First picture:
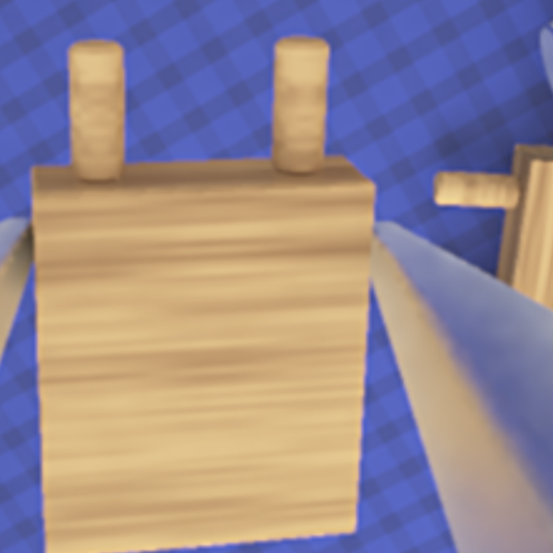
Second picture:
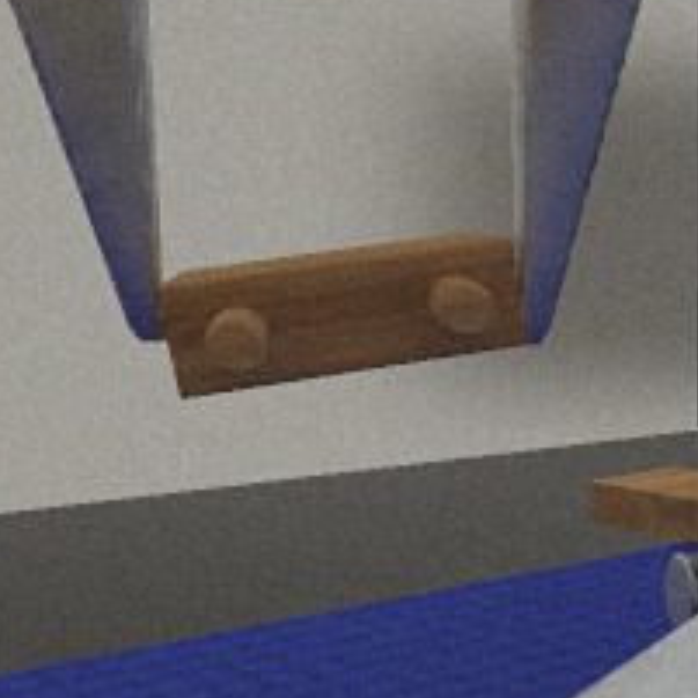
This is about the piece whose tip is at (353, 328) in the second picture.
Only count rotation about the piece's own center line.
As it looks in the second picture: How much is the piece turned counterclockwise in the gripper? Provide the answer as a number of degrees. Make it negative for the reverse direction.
9

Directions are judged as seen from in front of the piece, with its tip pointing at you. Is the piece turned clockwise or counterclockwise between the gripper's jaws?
Counterclockwise

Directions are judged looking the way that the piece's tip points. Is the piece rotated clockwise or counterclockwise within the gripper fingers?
Clockwise
